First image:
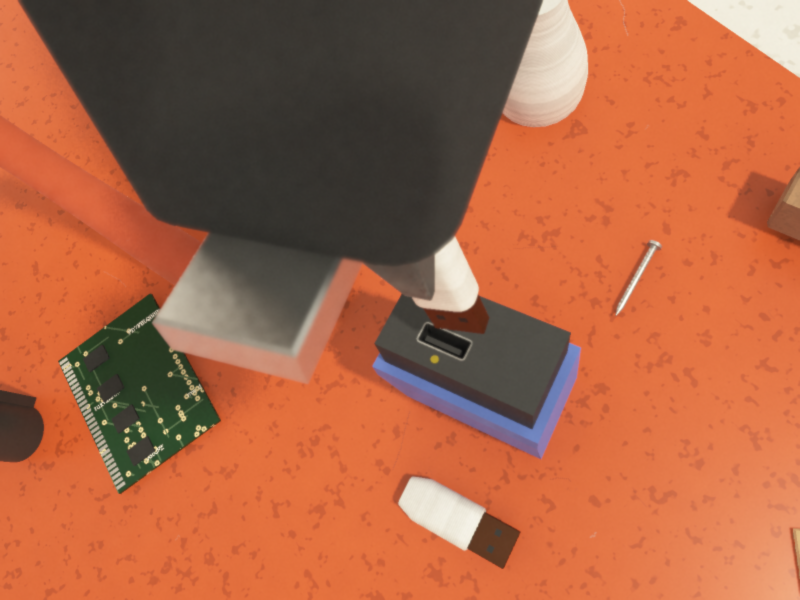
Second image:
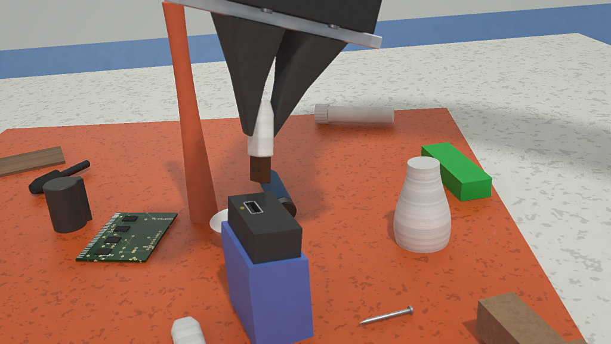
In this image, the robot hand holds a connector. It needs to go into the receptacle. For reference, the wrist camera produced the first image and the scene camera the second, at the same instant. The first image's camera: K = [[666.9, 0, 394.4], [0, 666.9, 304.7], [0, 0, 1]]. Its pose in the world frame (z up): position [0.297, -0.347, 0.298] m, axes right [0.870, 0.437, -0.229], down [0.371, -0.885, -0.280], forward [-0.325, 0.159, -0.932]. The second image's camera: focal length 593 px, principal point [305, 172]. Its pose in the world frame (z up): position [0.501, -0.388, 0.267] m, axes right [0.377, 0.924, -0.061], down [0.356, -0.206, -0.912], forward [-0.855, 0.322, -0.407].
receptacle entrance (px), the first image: [444, 341]
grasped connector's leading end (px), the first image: [462, 322]
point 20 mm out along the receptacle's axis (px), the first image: [434, 310]
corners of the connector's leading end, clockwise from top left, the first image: [440, 311], [490, 317], [484, 334], [434, 328]
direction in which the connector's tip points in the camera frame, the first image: [0.35, 0.52, 0.78]
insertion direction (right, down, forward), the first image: [0.17, 0.39, 0.91]
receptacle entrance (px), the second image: [253, 207]
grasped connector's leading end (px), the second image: [260, 181]
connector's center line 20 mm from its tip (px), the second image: [260, 138]
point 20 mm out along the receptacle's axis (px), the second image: [254, 167]
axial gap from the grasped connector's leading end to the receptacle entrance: 15.2 mm
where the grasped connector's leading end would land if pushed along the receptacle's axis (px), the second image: [259, 211]
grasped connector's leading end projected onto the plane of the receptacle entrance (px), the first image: [467, 345]
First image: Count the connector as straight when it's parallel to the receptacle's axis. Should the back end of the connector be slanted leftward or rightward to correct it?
It should be slanted rightward.
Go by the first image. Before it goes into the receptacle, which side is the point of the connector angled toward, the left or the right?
It's angled toward the right.
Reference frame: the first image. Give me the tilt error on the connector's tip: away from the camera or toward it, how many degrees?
Toward the camera, 12°
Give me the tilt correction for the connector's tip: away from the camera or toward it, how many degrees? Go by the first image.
Away from the camera, 12°
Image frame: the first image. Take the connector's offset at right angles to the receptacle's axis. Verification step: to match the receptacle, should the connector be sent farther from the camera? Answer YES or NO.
YES
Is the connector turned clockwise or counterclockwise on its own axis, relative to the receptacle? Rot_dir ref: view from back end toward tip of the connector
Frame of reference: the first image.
counterclockwise
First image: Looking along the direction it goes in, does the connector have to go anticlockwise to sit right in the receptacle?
No
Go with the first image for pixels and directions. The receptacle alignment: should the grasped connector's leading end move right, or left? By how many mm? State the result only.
5.1 mm left
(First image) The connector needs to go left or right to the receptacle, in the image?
Left
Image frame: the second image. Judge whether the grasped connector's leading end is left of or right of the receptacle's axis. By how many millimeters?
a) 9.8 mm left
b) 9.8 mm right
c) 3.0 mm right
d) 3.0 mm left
c
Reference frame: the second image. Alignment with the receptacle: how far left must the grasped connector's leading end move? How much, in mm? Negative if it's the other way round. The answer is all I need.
3.0
